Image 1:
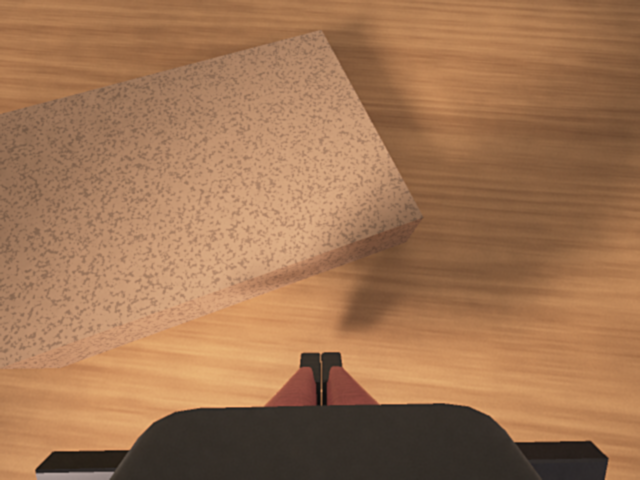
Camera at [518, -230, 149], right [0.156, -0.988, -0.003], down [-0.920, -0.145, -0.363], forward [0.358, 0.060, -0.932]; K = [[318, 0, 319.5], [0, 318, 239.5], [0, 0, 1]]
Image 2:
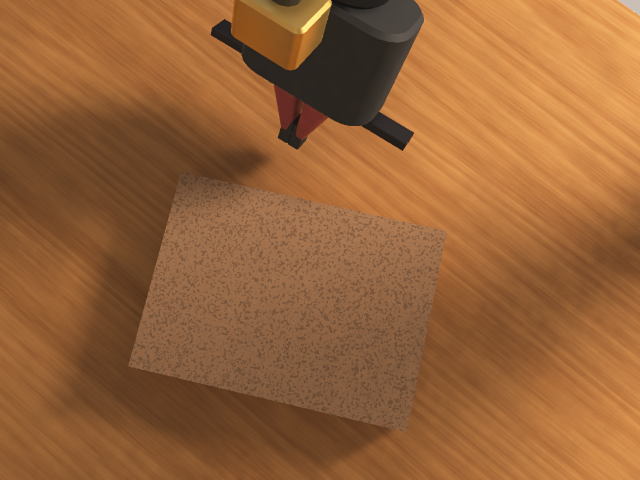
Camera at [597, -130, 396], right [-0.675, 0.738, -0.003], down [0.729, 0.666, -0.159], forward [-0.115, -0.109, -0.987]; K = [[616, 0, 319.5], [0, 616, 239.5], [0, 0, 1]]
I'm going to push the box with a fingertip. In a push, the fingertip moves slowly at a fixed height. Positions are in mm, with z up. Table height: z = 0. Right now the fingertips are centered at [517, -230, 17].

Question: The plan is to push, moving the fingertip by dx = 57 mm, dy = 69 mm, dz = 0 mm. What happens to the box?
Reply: It slides, and turns clockwise by about 15° (seen from above).
